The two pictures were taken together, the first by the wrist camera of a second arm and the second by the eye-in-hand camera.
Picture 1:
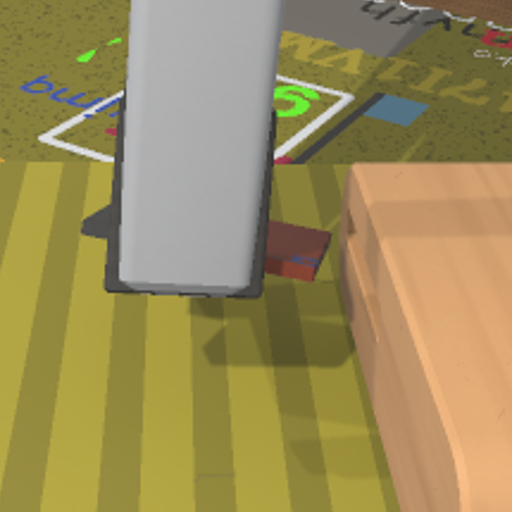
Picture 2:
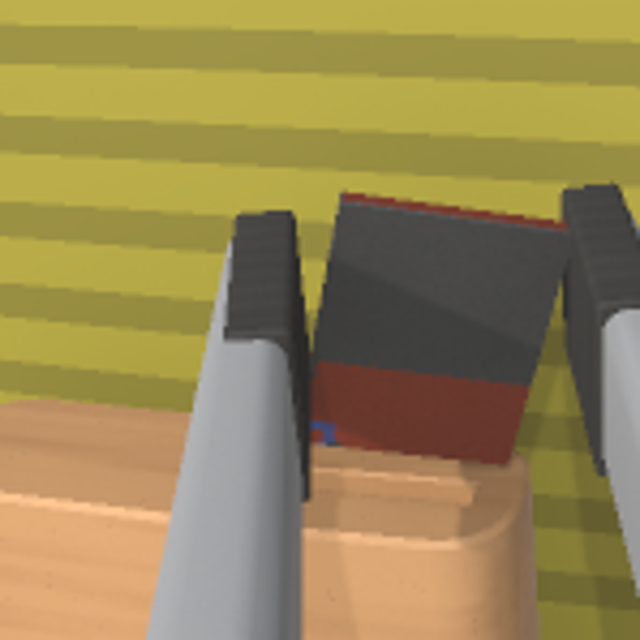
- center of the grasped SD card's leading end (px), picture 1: (323, 255)
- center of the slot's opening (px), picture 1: (361, 269)
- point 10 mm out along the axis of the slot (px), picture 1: (290, 270)
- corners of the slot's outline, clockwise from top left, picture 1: (347, 208), (380, 310), (377, 339), (345, 234)
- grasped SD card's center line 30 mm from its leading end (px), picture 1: (119, 213)
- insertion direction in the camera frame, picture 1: [0.99, 0.02, 0.17]
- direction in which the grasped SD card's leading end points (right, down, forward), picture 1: [0.98, 0.18, -0.08]
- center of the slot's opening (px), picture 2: (360, 484)
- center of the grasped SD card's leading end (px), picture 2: (402, 449)
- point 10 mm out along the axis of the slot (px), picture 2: (352, 408)
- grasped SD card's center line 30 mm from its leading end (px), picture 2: (454, 228)
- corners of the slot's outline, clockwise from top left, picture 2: (259, 463), (477, 482), (468, 504), (246, 484)
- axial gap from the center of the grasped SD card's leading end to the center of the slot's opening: 4.6 mm
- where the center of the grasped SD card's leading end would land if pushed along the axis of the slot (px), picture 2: (405, 483)
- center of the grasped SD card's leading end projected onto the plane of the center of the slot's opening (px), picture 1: (355, 255)
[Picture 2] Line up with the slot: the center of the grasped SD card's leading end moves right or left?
left
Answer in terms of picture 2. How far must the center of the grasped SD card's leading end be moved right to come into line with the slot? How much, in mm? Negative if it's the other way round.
-5.1
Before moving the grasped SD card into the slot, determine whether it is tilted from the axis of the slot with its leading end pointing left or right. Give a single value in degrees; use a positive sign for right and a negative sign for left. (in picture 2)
-14
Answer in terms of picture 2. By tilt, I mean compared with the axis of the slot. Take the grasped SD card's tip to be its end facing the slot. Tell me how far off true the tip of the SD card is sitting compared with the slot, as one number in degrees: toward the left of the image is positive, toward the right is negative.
14°
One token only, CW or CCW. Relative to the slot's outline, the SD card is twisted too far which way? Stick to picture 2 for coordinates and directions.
CCW
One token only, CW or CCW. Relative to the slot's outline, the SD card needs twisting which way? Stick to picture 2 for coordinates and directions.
CW
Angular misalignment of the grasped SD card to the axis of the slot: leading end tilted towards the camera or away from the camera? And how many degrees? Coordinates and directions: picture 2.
away, 10 degrees
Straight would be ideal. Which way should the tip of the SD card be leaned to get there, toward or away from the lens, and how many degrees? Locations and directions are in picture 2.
Toward the lens, 10°
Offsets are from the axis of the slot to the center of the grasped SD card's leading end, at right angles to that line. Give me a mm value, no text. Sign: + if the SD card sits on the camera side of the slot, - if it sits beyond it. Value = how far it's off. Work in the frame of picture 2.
0.9
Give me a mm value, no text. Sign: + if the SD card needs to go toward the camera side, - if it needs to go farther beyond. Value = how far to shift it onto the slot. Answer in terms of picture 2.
-0.9
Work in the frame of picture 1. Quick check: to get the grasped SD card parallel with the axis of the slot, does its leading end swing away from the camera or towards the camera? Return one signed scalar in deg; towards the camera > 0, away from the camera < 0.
-12
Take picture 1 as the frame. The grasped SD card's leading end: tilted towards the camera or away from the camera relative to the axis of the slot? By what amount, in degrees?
towards, 12 degrees
